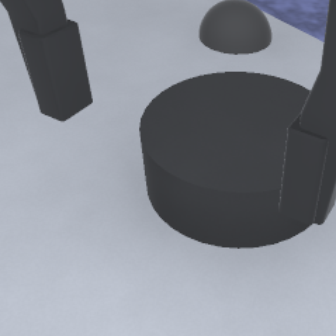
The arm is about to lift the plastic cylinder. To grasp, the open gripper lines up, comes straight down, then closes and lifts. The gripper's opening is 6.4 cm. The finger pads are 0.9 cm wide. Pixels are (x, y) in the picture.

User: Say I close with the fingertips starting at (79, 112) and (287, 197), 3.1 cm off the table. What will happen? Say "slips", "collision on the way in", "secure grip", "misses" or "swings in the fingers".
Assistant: misses
